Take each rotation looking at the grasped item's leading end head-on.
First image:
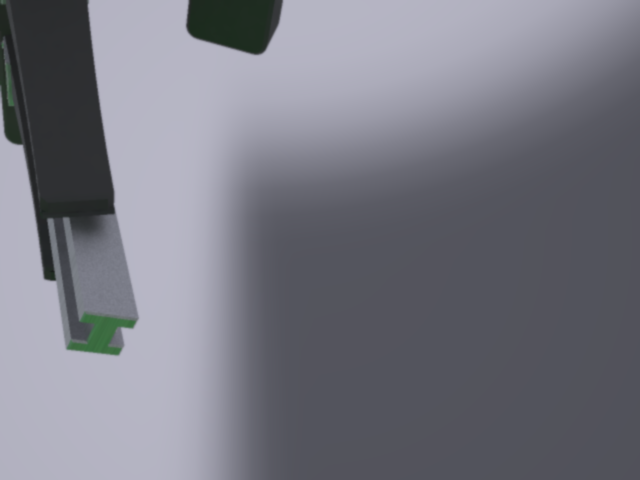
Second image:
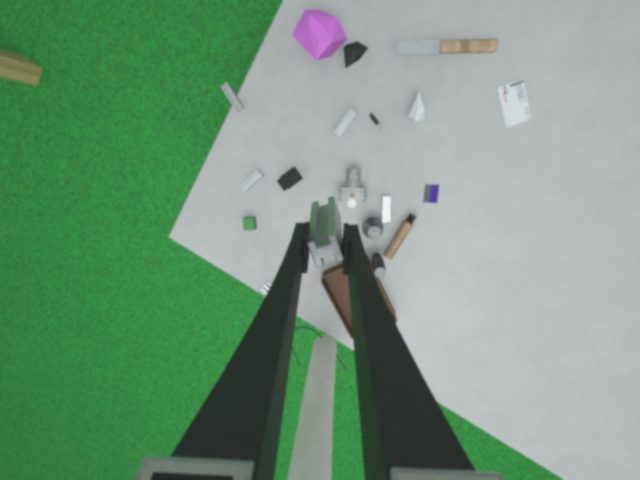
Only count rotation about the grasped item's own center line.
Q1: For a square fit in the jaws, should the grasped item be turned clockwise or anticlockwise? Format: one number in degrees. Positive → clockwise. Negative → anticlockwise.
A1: -20
